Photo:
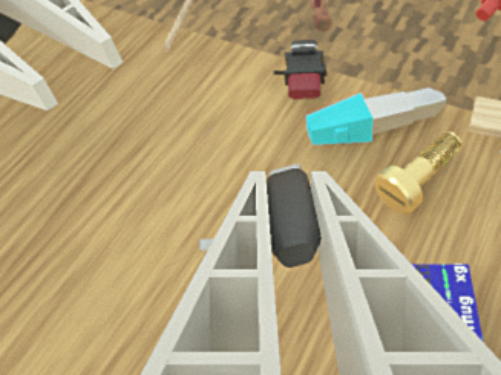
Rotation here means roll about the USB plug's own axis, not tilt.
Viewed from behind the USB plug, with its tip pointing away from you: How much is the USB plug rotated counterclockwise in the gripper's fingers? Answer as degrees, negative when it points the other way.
16.6

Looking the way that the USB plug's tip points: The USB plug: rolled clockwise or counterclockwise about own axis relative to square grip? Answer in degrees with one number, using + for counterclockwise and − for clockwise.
16.6

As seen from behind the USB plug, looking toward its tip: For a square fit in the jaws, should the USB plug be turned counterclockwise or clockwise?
Clockwise

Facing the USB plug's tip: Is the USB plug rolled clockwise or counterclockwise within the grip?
Clockwise
